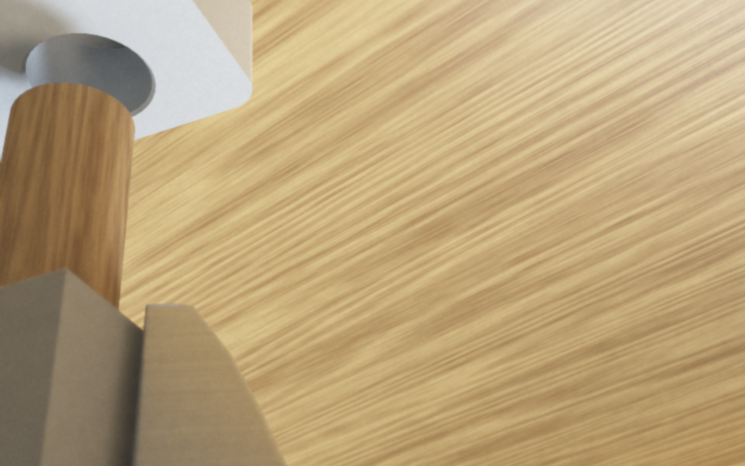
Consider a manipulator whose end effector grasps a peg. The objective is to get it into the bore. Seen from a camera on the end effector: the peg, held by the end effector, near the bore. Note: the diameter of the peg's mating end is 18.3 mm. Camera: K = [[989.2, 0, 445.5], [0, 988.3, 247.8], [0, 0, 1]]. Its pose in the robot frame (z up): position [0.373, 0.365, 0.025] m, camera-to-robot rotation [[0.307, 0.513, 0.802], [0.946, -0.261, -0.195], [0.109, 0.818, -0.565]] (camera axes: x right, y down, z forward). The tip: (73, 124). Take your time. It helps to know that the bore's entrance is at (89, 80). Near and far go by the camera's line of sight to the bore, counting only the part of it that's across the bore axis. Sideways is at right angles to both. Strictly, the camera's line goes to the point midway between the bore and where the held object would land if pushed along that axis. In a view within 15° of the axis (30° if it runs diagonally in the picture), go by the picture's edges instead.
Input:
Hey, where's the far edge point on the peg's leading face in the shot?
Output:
(68, 161)
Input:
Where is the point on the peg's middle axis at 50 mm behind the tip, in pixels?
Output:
(32, 420)
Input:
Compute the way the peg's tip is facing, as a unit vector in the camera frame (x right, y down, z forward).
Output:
[-0.11, -0.82, 0.56]
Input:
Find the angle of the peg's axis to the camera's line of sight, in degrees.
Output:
49°
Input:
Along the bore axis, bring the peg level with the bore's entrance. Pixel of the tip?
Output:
(80, 74)
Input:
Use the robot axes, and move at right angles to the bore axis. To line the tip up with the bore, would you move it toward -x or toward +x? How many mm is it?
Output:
+x, 1.8 mm
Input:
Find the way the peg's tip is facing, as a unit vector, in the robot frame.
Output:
[0.00, 0.00, -1.00]
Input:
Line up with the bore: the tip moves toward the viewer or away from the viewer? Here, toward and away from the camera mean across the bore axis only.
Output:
Away
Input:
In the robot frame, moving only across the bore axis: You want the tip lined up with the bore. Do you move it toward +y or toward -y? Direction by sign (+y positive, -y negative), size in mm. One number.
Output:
0.5
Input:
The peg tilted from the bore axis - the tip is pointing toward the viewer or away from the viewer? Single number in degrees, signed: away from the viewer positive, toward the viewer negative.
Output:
0
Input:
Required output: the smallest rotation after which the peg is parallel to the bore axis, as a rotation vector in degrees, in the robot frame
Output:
[0, 0, 0]
